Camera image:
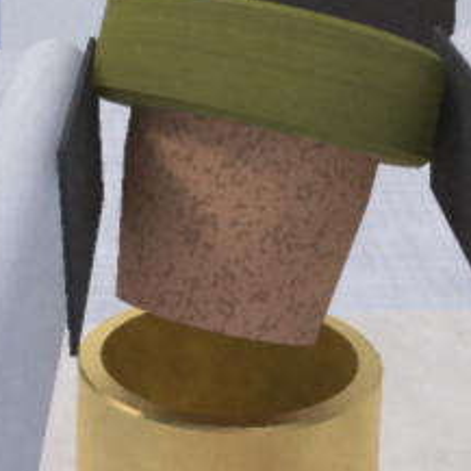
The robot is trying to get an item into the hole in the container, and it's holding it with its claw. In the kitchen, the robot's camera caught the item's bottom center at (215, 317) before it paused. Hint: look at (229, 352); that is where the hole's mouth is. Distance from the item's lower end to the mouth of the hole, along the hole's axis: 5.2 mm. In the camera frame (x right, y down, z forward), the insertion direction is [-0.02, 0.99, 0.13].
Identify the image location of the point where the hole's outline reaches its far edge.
(229, 301)
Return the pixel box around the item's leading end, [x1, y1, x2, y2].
[116, 292, 315, 345]
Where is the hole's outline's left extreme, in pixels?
(101, 348)
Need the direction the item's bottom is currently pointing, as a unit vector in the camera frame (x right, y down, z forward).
[-0.22, 0.96, -0.15]
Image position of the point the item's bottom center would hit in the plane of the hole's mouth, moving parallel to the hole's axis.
(214, 357)
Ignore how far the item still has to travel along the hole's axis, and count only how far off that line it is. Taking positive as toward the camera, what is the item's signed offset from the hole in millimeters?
+2 mm
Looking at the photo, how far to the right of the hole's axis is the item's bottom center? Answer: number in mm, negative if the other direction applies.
-2
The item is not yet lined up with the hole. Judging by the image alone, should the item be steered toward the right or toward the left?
Toward the right
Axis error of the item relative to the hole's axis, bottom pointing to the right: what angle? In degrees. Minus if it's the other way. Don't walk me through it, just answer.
-11
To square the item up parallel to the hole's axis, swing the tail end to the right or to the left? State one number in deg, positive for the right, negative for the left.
-11
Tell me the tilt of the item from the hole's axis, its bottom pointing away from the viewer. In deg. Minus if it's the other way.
-16
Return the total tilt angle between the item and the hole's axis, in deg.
20 deg
